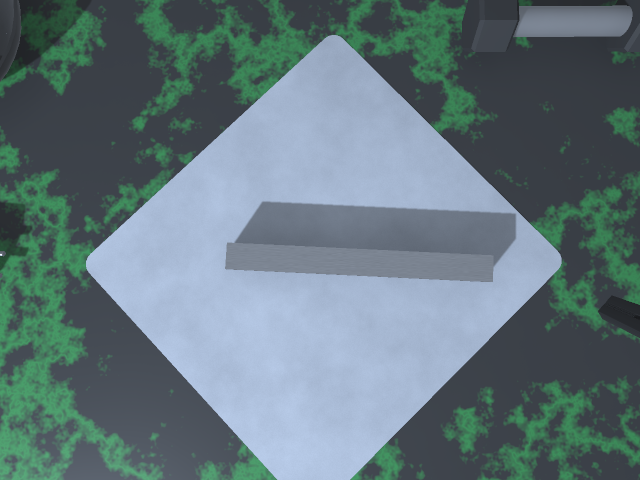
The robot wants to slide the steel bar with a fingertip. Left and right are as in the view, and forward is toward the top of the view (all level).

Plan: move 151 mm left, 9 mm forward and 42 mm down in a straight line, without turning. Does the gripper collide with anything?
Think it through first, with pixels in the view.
Path of the gripper's tip: (607, 307) to (375, 290)
Height above the table: 87 mm to 45 mm
Nothing is in the way.
Answer: No.
